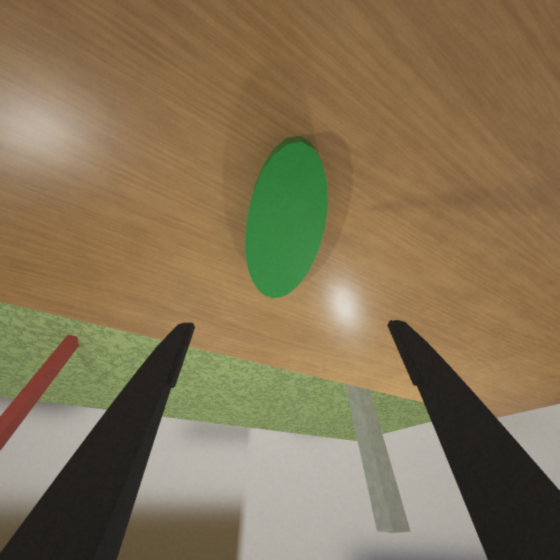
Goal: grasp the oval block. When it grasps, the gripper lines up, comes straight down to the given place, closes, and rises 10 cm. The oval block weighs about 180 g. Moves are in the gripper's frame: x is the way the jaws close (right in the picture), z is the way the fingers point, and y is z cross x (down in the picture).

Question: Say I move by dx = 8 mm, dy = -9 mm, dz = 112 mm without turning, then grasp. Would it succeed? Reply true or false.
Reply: true
